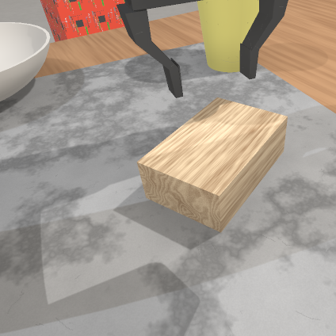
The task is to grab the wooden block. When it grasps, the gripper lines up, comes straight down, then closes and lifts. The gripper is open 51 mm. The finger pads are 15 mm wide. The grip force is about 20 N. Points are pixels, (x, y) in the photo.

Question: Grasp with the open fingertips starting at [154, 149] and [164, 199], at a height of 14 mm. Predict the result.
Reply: A finger hits the wooden block on the way in.
